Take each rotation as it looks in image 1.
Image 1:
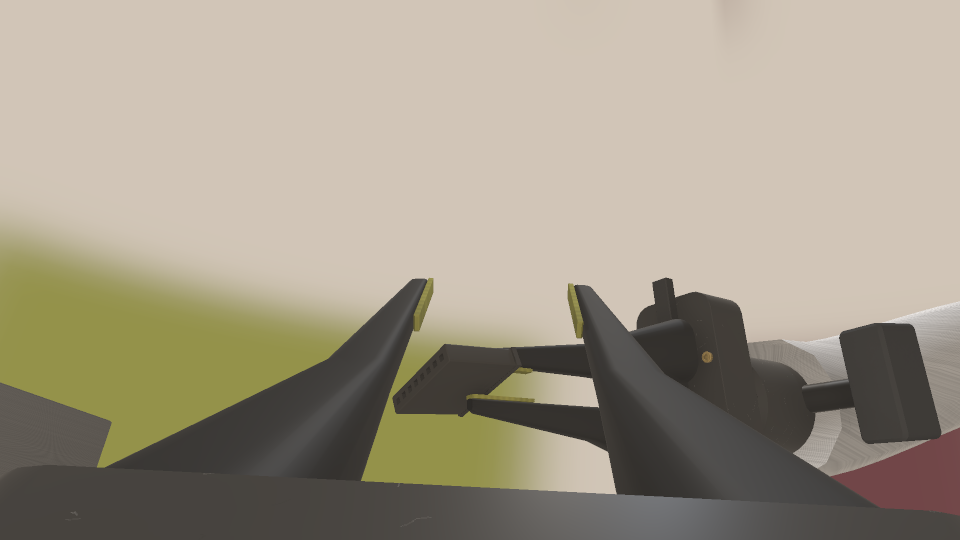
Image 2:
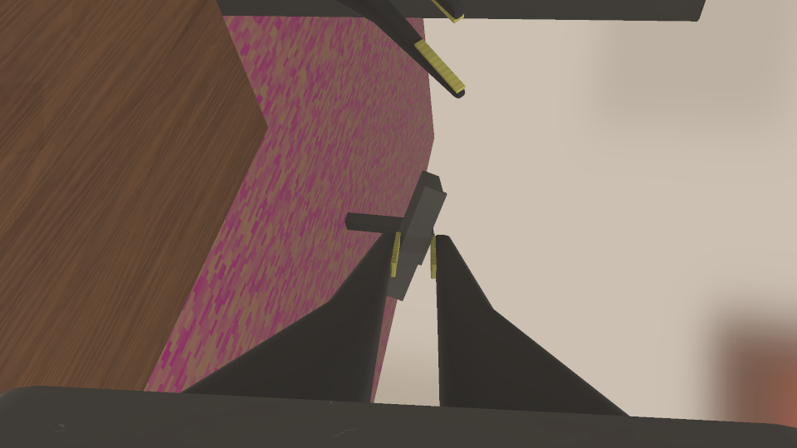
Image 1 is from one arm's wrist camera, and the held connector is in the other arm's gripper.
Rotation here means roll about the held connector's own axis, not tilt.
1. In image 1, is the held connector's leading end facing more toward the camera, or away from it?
Toward

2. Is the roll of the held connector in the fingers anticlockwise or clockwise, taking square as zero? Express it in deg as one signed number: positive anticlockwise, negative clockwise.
19

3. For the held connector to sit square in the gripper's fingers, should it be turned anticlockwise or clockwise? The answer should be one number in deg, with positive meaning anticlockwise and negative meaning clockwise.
-19
